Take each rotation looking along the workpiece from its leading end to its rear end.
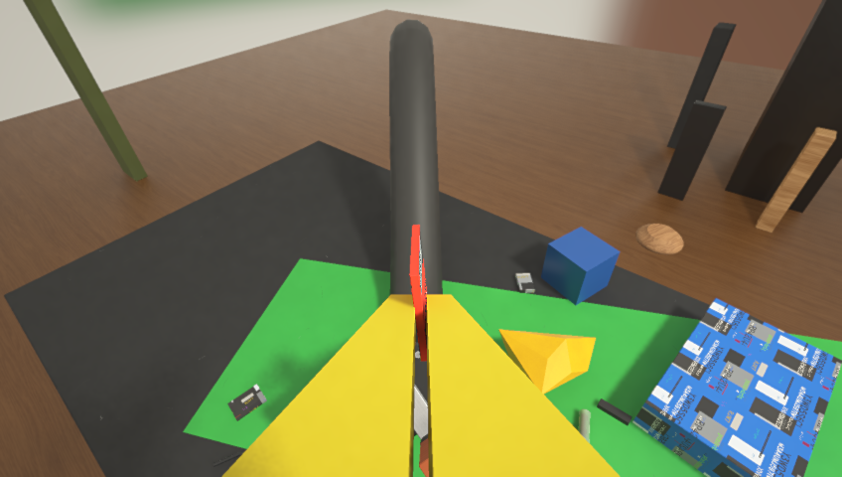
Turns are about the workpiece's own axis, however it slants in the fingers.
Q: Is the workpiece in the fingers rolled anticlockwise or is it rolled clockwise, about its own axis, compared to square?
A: clockwise

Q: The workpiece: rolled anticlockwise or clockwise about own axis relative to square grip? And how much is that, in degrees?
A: clockwise, 6 degrees
